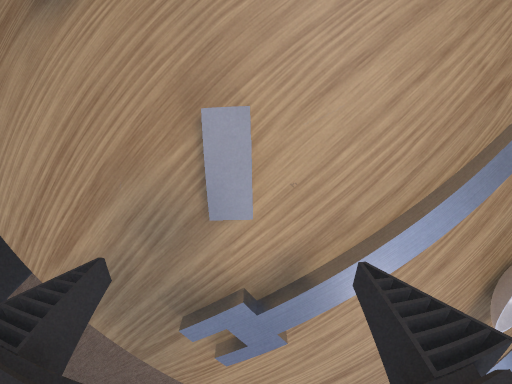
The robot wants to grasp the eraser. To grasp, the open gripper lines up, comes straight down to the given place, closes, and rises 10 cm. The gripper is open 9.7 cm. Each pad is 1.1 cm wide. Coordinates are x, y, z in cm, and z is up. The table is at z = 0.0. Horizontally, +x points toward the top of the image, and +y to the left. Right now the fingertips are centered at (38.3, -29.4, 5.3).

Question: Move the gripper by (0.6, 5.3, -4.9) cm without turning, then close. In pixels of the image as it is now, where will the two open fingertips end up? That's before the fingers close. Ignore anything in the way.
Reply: (73, 206) and (225, 209)

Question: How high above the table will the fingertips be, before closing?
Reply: 0.4 cm

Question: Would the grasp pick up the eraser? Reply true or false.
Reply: false

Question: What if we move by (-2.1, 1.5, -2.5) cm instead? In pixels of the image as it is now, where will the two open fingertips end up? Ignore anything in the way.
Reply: (116, 272) and (301, 279)

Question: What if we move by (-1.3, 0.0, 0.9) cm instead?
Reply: (108, 308) and (355, 314)

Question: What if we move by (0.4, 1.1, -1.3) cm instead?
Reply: (98, 242) and (321, 248)
